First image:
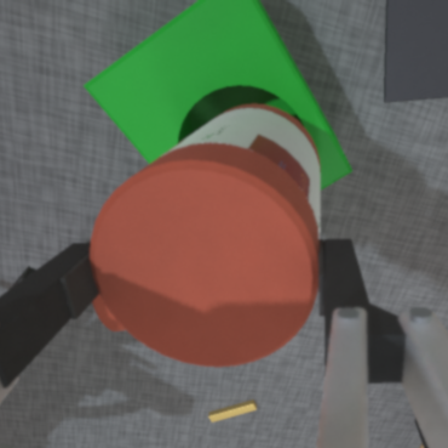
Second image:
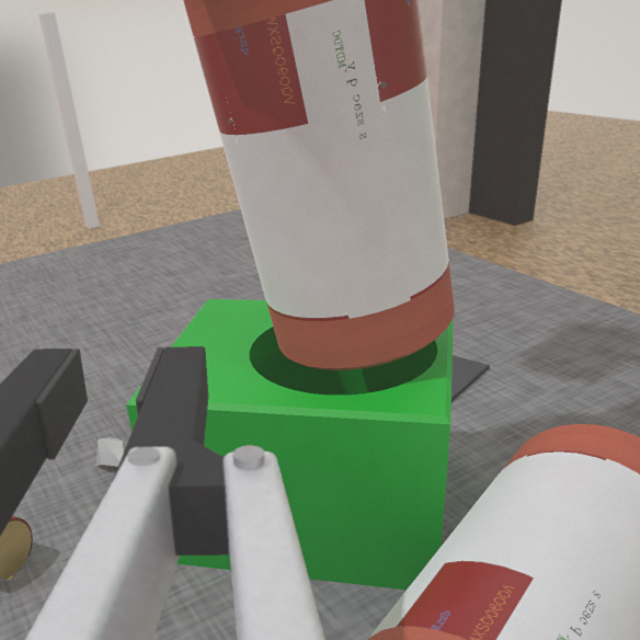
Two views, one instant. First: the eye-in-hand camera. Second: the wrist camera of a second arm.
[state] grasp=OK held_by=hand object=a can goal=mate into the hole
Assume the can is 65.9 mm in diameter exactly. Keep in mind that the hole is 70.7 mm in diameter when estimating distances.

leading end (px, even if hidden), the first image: (259, 169)
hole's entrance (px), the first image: (245, 155)
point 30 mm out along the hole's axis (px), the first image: (244, 175)
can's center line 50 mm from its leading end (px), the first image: (245, 195)
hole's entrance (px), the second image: (342, 347)
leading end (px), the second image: (364, 327)
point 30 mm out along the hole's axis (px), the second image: (340, 271)
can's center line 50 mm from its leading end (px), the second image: (338, 194)
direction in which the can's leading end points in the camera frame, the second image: [0.24, 0.82, 0.52]
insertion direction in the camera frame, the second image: [0.07, 0.84, 0.53]
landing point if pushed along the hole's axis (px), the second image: (364, 344)
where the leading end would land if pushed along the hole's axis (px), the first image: (258, 164)
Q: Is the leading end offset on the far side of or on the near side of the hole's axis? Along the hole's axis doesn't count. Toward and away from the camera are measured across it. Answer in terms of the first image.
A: far side
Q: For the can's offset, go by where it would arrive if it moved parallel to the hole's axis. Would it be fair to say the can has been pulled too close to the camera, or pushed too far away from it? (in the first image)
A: pushed
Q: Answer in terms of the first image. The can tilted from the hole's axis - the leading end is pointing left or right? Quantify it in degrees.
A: right, 7.5°
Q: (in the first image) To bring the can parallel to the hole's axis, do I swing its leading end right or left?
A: left
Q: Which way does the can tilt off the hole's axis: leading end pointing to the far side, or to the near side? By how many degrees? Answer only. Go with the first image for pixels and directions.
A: far side, 6.7°
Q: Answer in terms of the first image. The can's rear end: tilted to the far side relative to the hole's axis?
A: no
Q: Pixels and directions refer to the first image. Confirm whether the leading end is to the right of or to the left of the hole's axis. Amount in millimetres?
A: right, 7.4 mm
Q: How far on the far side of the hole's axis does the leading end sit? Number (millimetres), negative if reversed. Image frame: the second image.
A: 2.1
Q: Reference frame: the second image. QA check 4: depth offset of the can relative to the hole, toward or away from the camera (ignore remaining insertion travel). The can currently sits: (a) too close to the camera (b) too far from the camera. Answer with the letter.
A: b
